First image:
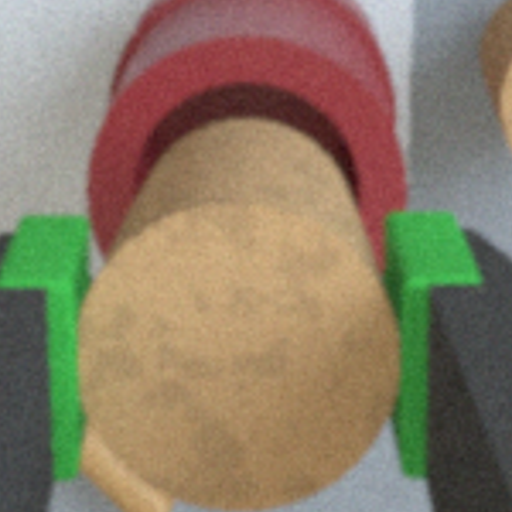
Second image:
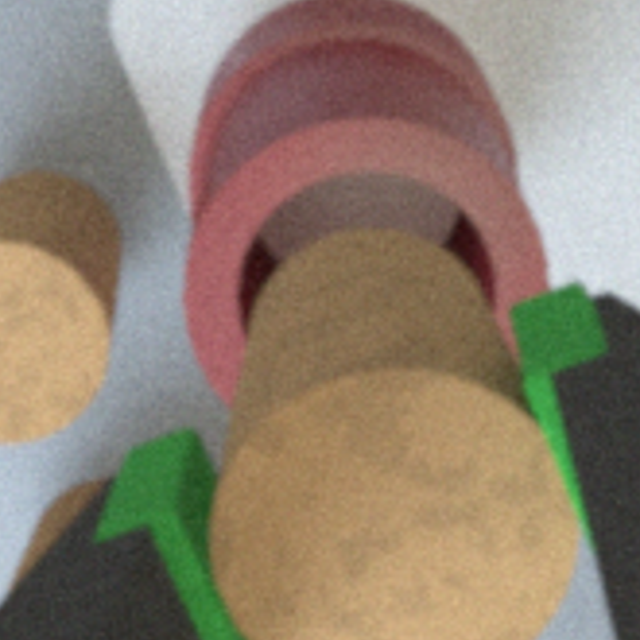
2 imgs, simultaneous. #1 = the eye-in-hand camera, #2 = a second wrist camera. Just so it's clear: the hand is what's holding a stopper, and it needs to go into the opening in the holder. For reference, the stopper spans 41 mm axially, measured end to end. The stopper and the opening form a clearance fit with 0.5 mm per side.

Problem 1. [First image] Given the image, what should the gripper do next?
It's lined up and straight, so push it straight in.
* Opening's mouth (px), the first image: [246, 193]
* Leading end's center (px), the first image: [246, 223]
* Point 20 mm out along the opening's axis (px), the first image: [242, 243]
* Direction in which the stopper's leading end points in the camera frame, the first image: [0.04, -0.16, 0.99]
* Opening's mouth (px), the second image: [367, 296]
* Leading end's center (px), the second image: [371, 344]
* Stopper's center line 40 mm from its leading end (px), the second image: [394, 532]
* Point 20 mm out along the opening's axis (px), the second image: [376, 366]
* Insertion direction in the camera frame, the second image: [-0.04, -0.25, 0.97]
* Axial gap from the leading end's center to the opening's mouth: 13.3 mm
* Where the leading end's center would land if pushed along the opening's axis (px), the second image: [366, 298]
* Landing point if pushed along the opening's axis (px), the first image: [248, 191]
